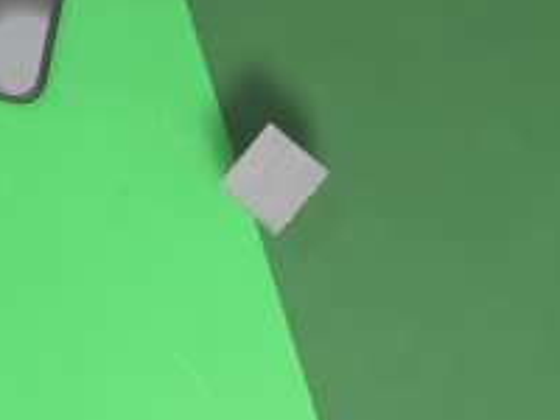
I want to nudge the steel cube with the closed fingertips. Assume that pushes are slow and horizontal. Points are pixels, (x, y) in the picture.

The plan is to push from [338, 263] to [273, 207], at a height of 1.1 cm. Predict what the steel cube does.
It slides, and turns clockwise by about 50° (seen from above).
